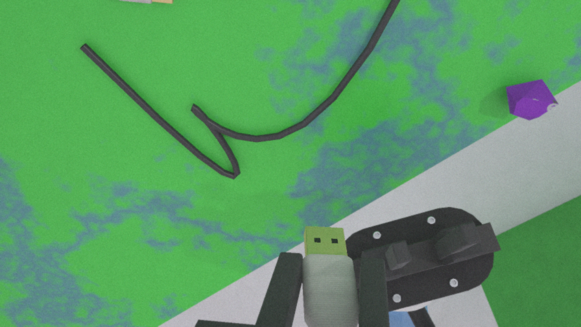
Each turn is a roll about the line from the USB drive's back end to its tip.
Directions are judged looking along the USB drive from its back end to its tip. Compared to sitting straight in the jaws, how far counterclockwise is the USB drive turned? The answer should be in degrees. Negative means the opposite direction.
-10
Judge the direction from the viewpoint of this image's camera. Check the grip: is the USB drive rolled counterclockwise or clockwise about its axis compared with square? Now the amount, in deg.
10° clockwise
